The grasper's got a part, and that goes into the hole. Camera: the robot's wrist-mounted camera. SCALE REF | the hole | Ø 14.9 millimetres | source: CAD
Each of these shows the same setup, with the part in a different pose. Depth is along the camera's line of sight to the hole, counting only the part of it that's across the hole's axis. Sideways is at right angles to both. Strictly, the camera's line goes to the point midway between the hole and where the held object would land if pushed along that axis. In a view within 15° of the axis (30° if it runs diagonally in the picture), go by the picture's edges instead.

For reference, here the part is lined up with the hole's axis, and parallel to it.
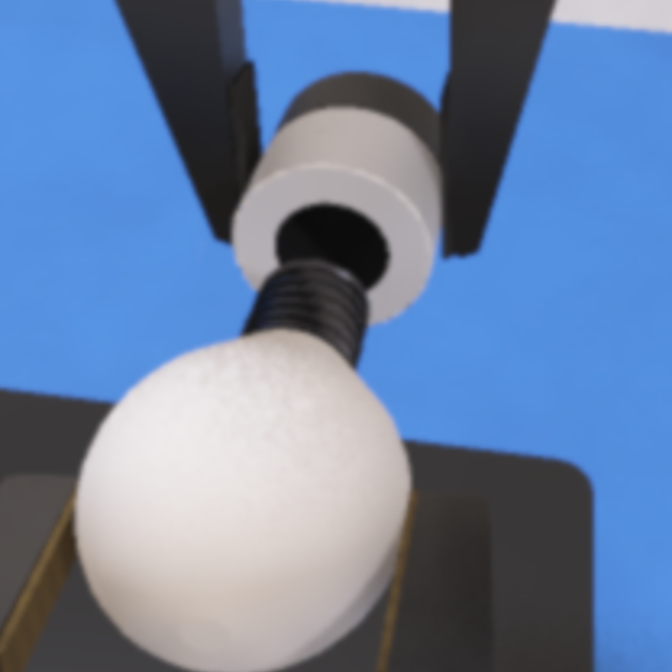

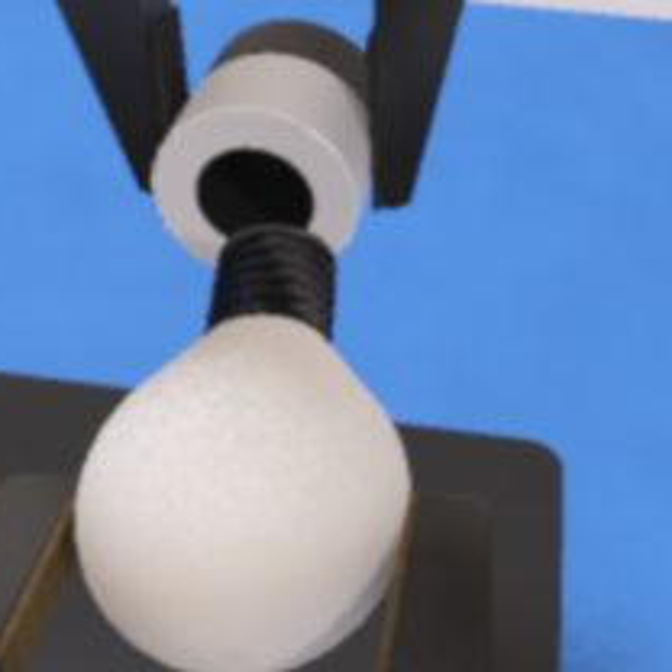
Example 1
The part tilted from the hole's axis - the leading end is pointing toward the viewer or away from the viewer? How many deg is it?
toward, 9°
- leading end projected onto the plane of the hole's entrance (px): x=300, y=205

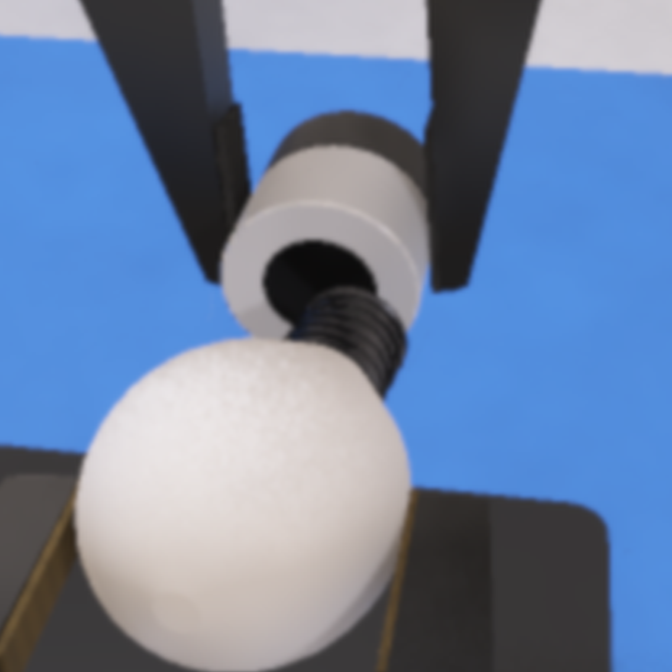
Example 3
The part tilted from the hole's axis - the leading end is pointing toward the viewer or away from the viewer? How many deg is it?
away, 3°
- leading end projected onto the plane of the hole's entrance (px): x=369, y=290

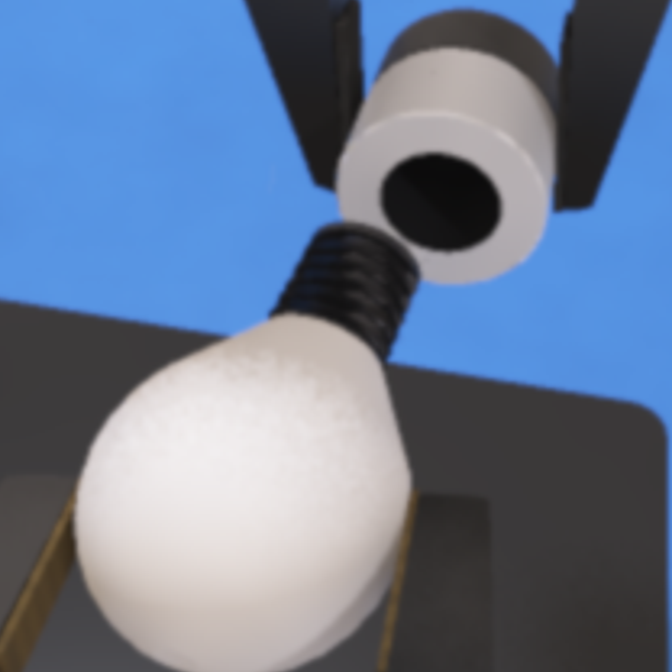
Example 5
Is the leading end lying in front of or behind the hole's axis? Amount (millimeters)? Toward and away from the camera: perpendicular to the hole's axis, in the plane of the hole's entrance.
behind, 4 mm
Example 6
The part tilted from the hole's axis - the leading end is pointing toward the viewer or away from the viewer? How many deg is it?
toward, 15°
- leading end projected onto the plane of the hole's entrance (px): x=382, y=212

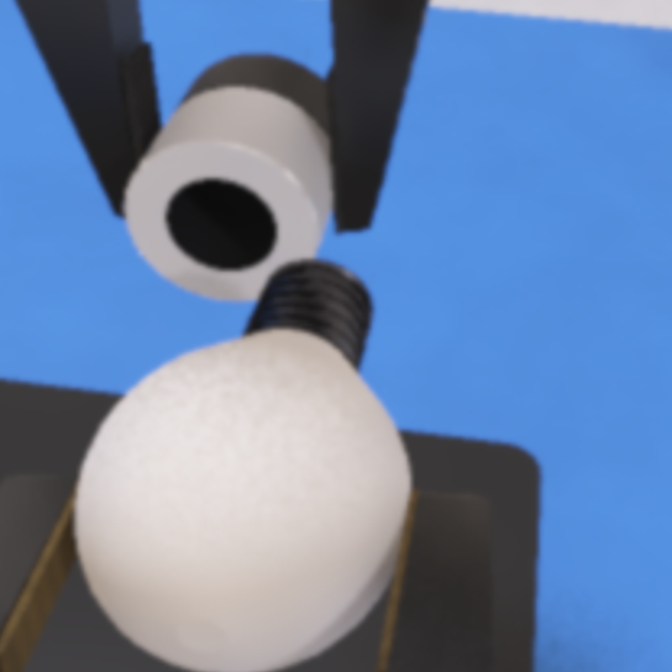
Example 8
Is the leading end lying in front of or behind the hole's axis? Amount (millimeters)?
in front, 7 mm
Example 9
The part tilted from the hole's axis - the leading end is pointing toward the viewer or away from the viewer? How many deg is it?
toward, 1°
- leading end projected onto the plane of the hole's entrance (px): x=344, y=224

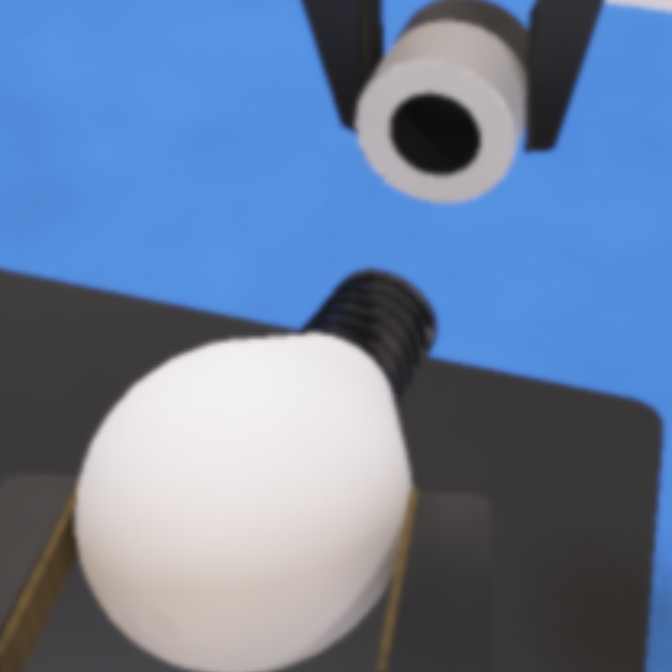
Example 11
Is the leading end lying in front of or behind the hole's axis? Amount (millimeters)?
in front, 6 mm
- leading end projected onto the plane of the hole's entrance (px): x=472, y=115

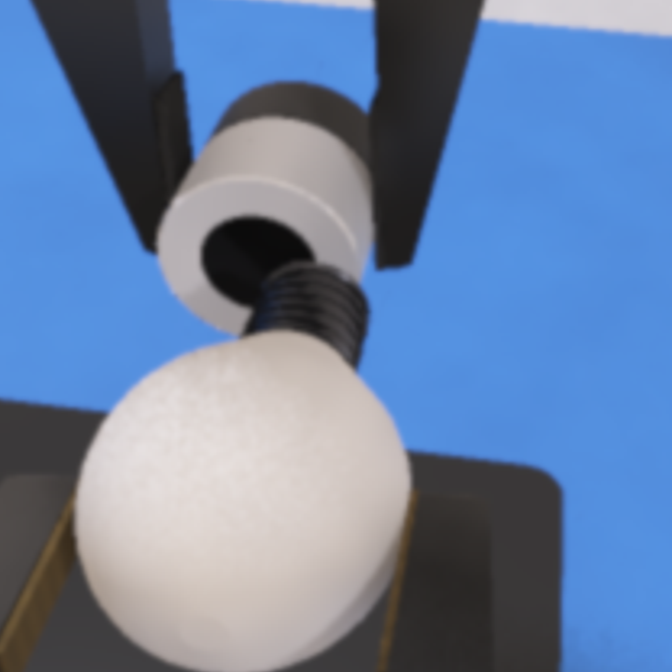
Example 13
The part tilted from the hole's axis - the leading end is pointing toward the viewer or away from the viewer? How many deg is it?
away, 1°
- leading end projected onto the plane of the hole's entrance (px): x=328, y=266

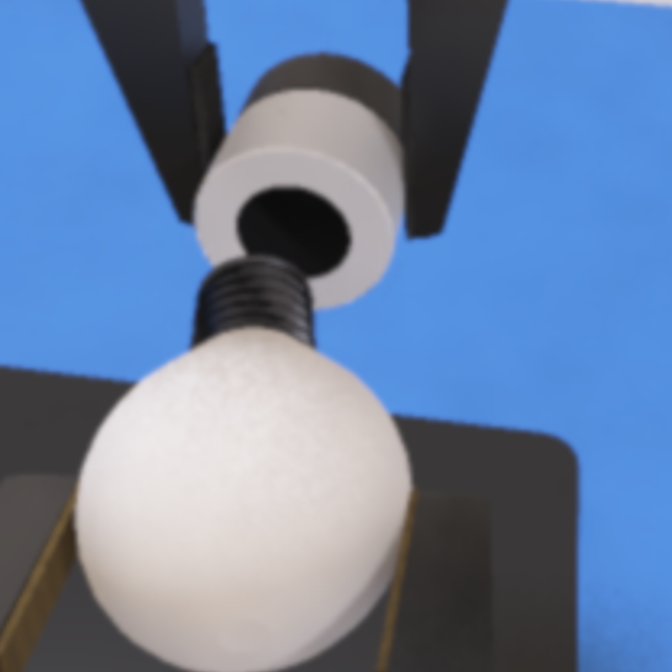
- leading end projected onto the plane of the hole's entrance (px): x=280, y=233
